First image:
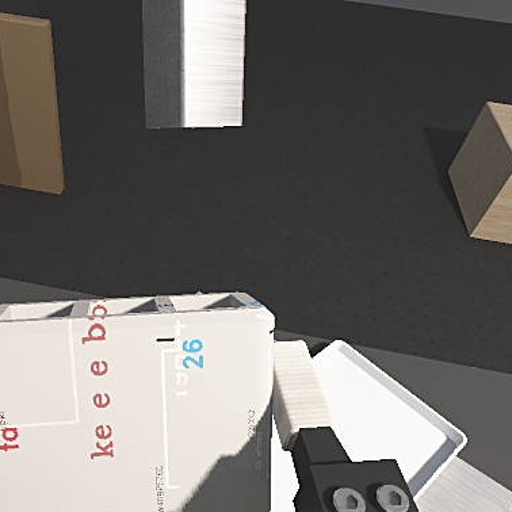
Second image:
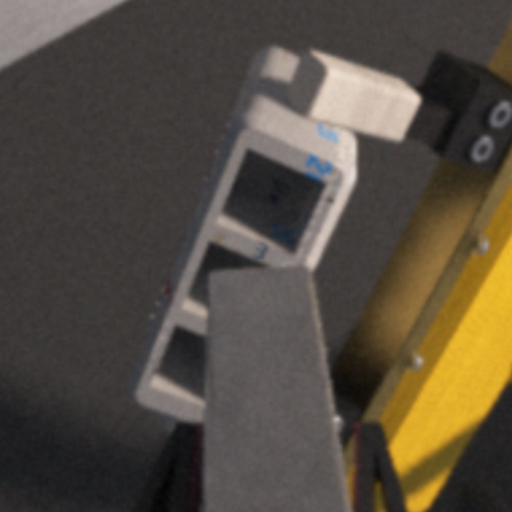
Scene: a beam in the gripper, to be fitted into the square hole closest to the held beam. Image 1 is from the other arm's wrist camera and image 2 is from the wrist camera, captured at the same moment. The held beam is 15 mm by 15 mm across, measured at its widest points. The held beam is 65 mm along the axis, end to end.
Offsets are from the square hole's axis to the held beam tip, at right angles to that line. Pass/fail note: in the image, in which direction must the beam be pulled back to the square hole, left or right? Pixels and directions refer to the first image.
Right
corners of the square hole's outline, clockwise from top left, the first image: (168, 297), (231, 293), (246, 306), (176, 310)
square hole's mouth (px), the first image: (205, 301)
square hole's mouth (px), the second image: (271, 203)
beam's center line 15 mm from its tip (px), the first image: (192, 46)
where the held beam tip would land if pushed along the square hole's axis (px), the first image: (196, 304)
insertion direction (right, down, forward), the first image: [0.04, 0.97, 0.24]
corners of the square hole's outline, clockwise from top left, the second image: (247, 147), (327, 183), (294, 256), (216, 222)
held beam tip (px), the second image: (263, 312)
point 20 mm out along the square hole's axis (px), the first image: (204, 213)
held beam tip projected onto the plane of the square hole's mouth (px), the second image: (278, 220)
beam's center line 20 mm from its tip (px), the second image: (268, 386)

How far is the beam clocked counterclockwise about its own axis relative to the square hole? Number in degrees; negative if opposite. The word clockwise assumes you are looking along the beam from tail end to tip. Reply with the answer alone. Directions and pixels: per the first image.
26

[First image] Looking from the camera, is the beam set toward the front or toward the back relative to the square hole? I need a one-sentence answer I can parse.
It is set toward the front.

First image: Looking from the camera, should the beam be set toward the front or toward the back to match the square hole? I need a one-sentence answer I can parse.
It should be set toward the back.

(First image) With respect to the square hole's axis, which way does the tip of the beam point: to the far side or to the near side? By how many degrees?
6° to the far side

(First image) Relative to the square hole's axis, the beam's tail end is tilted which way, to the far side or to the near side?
near side
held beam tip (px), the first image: (192, 127)

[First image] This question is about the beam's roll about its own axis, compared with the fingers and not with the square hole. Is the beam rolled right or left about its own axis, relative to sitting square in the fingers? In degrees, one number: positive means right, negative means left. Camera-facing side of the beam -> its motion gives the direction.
0
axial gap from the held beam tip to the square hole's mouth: 37.7 mm

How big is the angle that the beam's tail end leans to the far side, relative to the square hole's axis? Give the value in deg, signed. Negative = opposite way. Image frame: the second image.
1

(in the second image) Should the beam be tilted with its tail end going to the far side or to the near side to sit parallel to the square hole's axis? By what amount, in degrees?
1° to the near side
